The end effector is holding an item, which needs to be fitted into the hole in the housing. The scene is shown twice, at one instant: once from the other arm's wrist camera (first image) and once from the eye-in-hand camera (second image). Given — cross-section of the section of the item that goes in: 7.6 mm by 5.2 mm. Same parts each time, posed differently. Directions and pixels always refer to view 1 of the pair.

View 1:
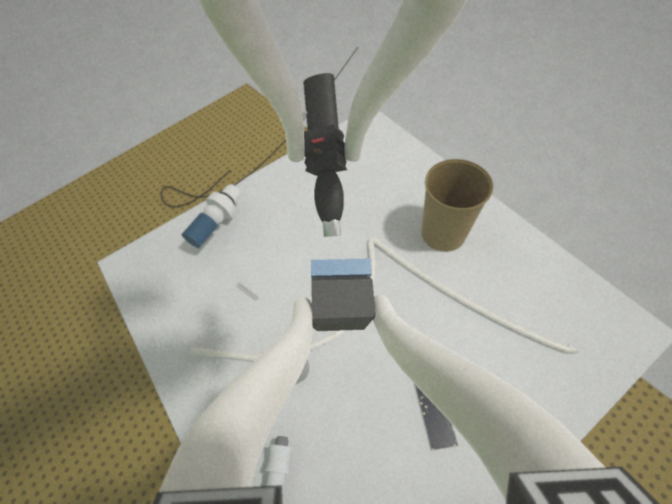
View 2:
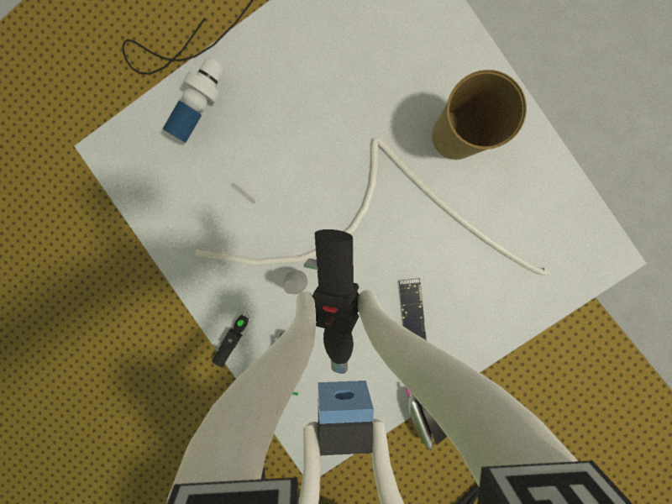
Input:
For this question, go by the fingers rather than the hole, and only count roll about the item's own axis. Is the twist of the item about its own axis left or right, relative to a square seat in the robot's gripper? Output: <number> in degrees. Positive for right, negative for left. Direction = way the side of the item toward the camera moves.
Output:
-26

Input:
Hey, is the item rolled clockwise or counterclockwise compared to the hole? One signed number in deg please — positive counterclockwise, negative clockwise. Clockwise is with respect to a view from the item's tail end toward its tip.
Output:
-26

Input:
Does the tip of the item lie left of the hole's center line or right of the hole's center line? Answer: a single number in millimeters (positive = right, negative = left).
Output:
-2.2

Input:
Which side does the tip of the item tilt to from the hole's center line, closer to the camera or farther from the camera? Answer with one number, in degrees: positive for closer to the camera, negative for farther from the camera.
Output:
-17
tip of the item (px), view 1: (332,236)
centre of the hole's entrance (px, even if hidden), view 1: (339,267)
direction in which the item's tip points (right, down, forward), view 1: [0.09, 0.99, -0.06]

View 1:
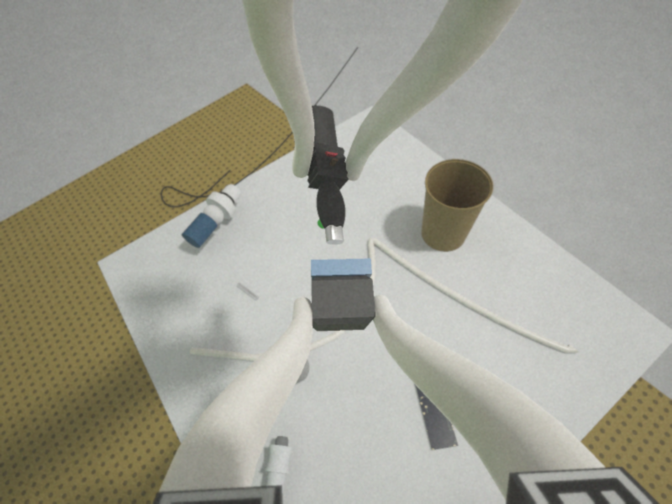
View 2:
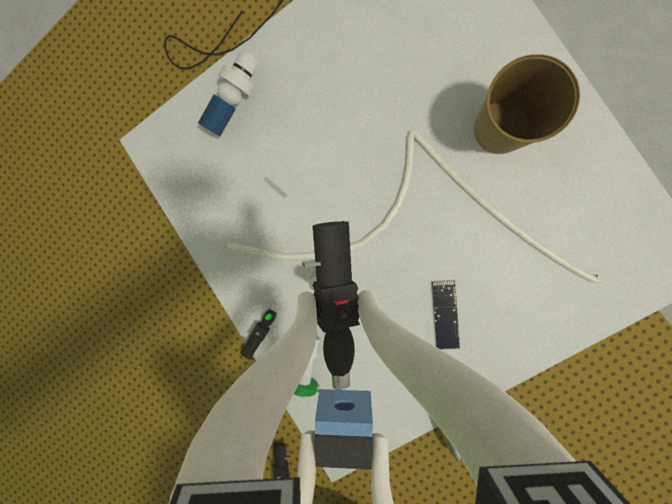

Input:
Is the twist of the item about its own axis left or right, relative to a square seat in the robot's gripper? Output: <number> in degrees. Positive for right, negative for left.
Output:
15

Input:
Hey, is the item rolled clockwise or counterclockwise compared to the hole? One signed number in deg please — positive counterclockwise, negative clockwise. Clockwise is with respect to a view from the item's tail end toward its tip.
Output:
22

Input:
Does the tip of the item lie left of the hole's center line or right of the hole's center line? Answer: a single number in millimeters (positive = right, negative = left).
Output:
-1.2

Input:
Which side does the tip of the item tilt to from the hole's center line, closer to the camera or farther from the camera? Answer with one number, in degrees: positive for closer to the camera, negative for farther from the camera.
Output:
1
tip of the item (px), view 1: (335,242)
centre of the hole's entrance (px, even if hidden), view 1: (339,267)
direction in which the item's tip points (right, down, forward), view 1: [0.10, 0.92, -0.37]

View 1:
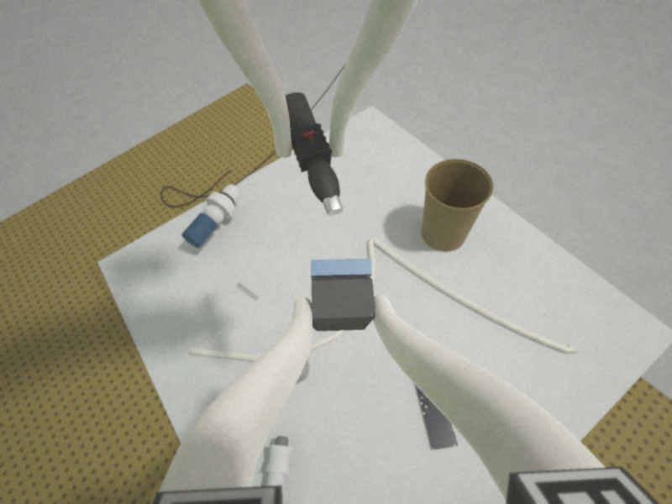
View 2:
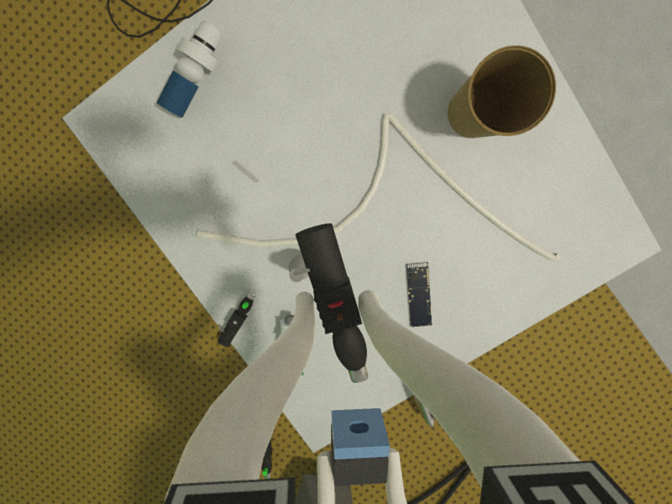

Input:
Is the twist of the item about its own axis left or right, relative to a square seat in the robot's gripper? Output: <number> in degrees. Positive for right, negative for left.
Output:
-1

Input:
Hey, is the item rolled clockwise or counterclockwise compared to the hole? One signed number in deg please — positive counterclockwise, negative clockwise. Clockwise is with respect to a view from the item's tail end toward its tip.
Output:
0

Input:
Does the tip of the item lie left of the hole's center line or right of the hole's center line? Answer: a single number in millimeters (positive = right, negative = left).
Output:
-0.4

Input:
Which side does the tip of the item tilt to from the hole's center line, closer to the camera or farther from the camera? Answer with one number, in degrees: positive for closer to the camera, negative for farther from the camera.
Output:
3
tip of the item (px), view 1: (335,211)
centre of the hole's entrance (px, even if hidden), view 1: (339,267)
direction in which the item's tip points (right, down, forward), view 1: [0.32, 0.87, -0.38]

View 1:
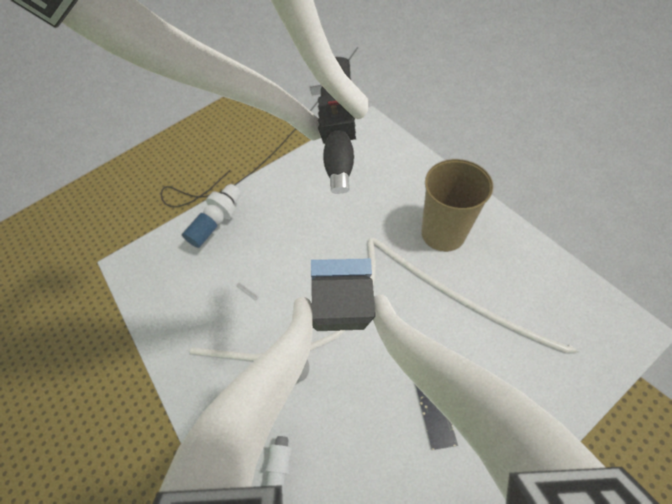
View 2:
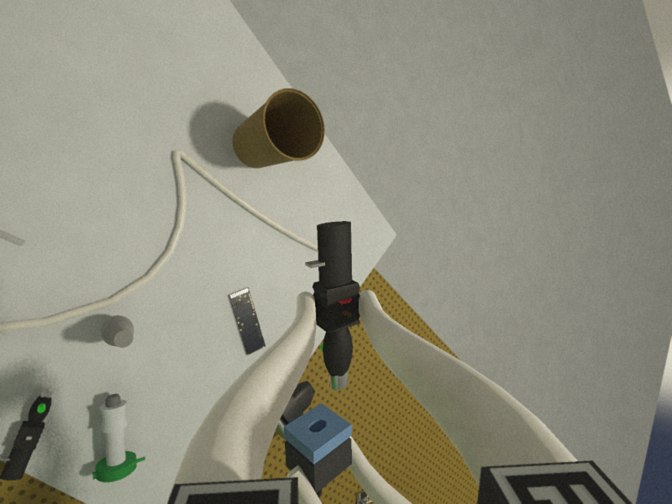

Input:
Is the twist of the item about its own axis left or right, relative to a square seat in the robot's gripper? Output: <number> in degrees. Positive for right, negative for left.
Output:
27

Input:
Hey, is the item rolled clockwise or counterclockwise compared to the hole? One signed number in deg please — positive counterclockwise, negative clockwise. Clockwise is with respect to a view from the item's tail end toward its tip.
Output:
-13

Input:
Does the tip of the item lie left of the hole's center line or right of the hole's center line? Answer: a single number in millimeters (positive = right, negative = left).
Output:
1.8

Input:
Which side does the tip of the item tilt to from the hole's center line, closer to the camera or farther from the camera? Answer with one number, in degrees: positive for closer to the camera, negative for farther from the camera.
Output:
2
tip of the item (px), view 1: (339,190)
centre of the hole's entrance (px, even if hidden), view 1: (339,267)
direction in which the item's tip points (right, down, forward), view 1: [0.03, 0.92, -0.38]
